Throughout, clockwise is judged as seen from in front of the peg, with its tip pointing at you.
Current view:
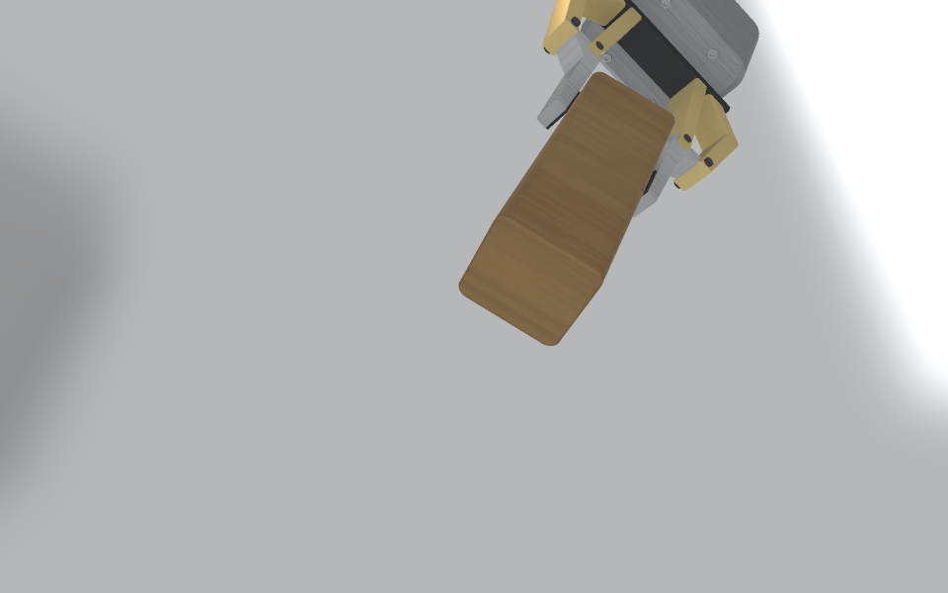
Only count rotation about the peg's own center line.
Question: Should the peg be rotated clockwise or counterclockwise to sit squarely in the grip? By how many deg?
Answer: Clockwise, 16°
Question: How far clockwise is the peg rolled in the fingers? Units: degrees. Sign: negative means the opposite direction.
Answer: -16
